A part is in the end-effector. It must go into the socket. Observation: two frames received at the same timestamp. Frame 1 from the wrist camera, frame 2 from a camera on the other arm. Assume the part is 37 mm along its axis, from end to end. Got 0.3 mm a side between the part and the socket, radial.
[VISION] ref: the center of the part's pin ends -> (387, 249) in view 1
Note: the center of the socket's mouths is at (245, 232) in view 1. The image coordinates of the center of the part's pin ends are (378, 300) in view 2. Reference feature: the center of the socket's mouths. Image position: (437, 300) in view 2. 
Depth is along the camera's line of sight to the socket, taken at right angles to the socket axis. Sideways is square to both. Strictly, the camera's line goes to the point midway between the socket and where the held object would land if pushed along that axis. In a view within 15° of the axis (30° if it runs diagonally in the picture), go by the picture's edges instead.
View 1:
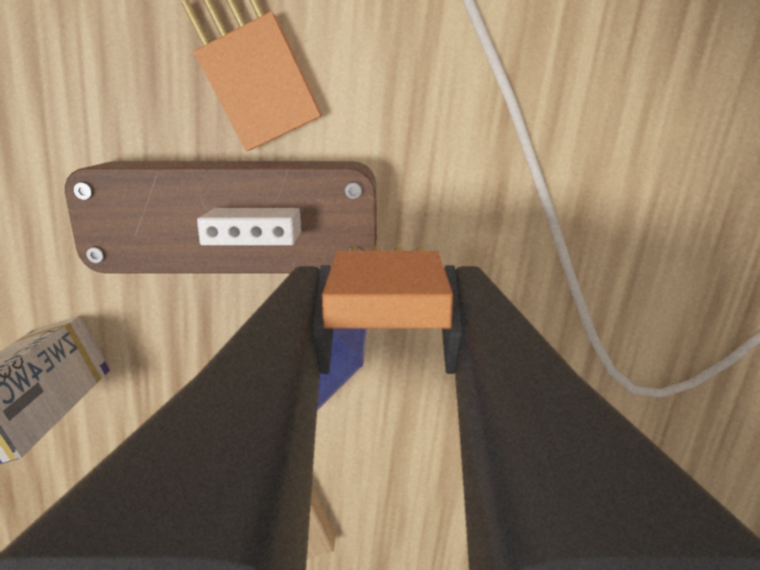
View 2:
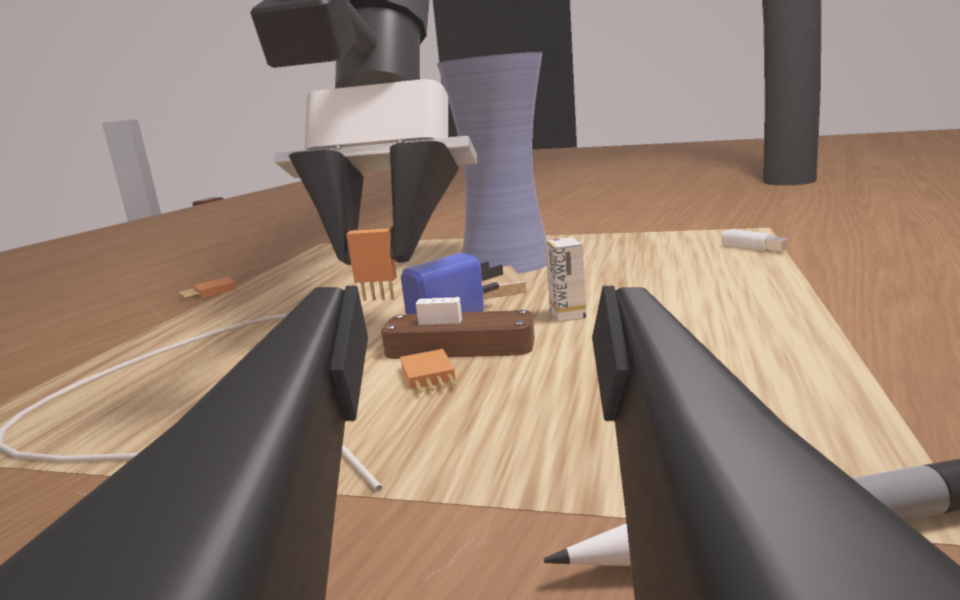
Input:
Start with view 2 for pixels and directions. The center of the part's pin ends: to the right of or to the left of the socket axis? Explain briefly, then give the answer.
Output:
Tip at (378, 300), socket at (437, 300)
Gap along the axis ≈ 0.1 mm
Pushed straight in, it lands at (378, 300)
Its miss has a component of 58.5 px left
Scale that way ≈ 1.94 px/mm
Offset = 58.5 / 1.94 = 30.2 mm
=> left
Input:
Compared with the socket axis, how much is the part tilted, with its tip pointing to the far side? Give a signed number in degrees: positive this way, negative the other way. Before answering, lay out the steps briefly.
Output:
If it were straight, the part would be seen about 73° from end-on
It's seen about 73° from end-on
Its tail end leans 73 - 73 = 0°
=> 0
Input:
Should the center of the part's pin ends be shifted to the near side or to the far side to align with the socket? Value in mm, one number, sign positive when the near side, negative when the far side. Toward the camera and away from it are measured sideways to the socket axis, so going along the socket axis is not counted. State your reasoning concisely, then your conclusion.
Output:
View 2: tip at (378, 300), socket at (437, 300)
View 1: tip at (387, 249), socket at (245, 232)
Let g be the gap along the axis, d the offset away from view 2's camera, and s the offset to the right in view 2
s ≈ -30.1 mm
In view 2 it looks 3.8 mm out along the axis: 0.95 g + 0.3 d + 0.01 s = 3.8
In view 1 it looks 25.1 mm across the axis (down is positive): 0.91 d - 0.42 s = 25.1
Solving: g = 0.0 mm, d = 13.7 mm
=> 13.7
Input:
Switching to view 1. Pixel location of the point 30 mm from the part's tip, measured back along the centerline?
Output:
(387, 296)
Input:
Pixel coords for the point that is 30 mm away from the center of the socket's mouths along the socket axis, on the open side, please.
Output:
(201, 274)
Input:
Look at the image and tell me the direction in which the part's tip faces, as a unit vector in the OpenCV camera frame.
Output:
[0.00, -0.33, 0.95]
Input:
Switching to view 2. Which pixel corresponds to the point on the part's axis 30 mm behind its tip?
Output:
(370, 244)
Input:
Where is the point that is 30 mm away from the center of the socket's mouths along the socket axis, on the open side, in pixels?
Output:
(430, 242)
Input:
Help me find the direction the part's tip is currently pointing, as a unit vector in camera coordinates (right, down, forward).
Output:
[0.09, 0.95, 0.31]
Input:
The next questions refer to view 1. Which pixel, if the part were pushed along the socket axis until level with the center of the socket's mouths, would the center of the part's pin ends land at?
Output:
(387, 249)
